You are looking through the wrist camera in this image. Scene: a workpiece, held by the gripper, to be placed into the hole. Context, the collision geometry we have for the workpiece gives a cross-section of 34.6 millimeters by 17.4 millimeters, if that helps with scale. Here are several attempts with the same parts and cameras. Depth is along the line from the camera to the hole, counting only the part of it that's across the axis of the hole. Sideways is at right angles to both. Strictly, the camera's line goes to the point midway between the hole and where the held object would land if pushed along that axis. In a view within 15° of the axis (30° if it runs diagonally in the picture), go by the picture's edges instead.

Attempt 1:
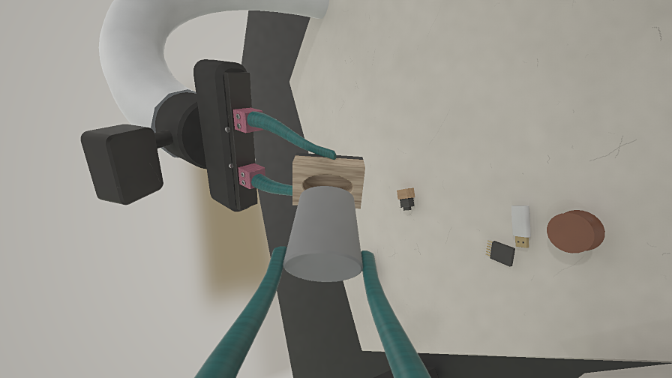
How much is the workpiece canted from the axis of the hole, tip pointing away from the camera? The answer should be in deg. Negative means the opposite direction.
0

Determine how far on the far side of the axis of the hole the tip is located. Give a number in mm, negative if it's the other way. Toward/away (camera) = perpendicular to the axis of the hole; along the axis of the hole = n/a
0.0
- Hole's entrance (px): [327, 186]
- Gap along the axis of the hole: 17.3 mm

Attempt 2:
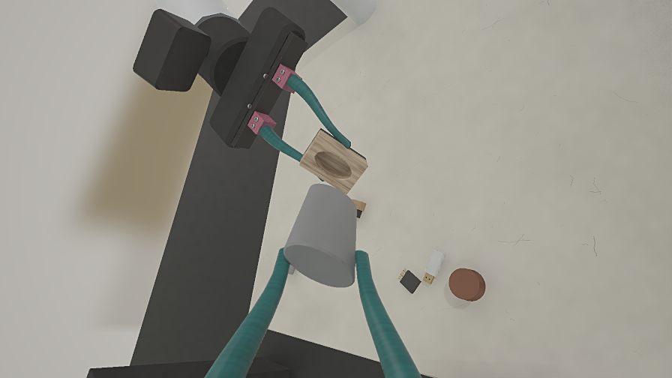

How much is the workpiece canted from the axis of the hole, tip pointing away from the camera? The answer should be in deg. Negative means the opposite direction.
2

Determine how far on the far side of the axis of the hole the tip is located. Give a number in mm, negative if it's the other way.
0.1
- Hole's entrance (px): [333, 165]
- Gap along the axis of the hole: 63.9 mm

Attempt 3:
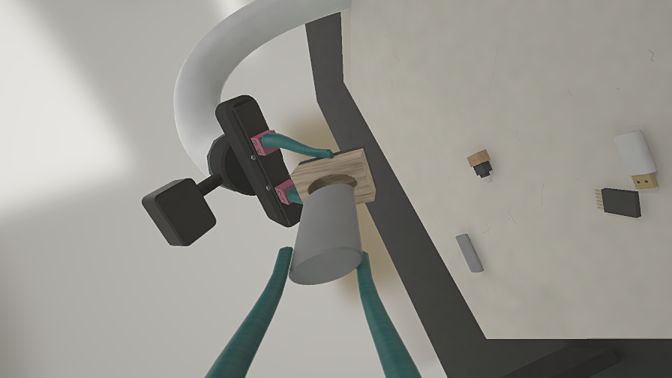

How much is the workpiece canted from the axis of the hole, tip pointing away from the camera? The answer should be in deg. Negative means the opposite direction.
8

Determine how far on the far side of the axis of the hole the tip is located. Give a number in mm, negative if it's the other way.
2.7
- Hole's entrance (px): [331, 187]
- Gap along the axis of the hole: 8.7 mm

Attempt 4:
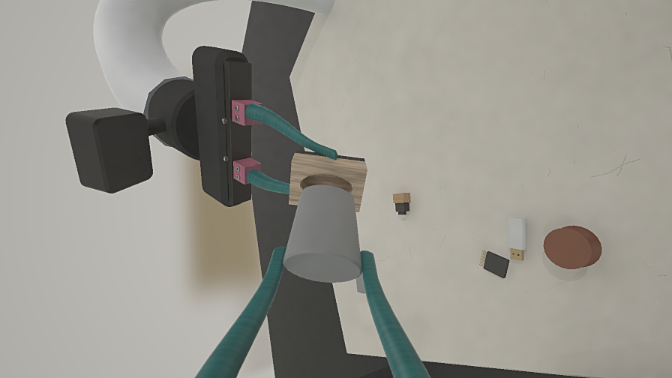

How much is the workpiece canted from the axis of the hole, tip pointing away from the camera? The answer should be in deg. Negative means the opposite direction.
0

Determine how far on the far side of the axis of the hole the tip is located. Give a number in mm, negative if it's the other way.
2.4
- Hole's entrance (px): [326, 187]
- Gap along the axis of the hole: 9.4 mm

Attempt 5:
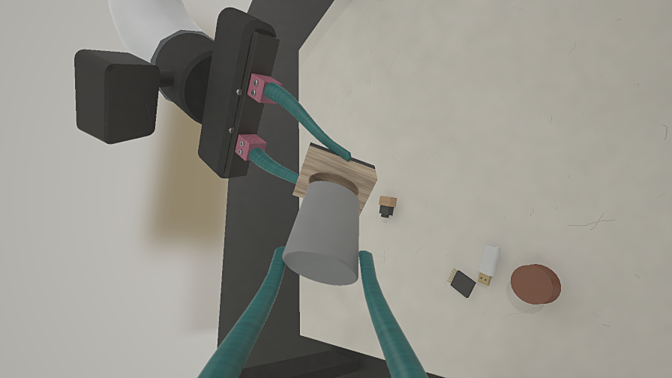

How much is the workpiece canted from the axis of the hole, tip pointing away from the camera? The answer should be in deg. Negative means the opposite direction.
1

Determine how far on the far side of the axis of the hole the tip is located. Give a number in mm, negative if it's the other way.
0.0
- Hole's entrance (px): [334, 187]
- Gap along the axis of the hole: 10.7 mm

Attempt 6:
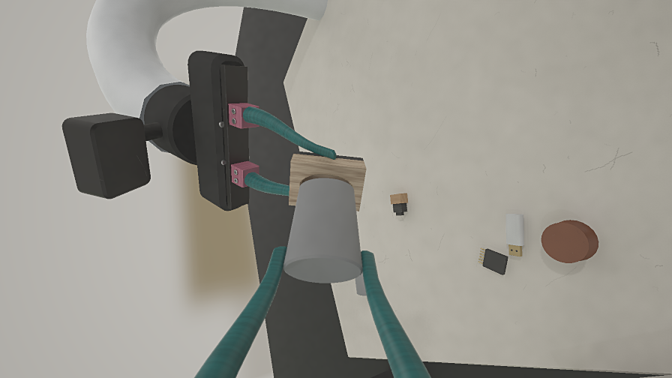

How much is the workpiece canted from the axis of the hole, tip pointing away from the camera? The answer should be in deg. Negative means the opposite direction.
-7

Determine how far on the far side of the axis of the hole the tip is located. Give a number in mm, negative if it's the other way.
-3.2
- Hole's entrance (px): [326, 187]
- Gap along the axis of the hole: 10.6 mm

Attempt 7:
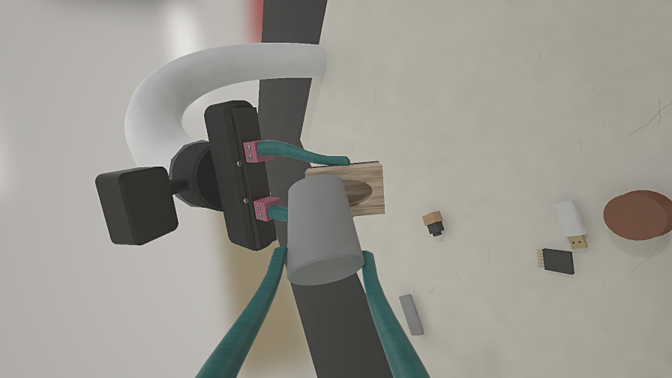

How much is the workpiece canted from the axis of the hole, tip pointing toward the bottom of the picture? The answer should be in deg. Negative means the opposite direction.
-20

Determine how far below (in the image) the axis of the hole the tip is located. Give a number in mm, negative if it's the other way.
-5.5
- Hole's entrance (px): [345, 193]

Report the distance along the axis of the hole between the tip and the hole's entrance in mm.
Hard to tell from nearly end-on: probably 0 to 13 mm. A look from the side would help.
